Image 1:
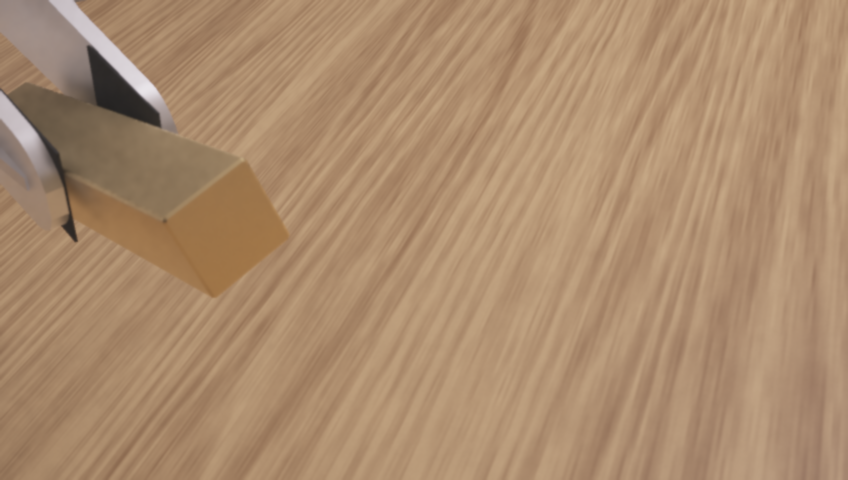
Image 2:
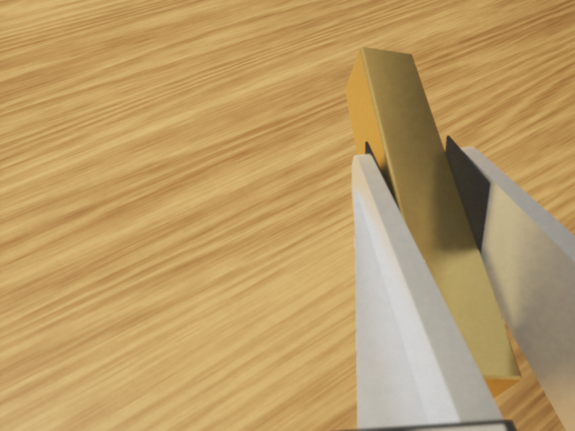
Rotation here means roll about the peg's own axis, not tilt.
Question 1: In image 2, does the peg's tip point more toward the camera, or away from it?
Away

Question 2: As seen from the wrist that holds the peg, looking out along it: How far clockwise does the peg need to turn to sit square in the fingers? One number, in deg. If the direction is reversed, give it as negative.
-14
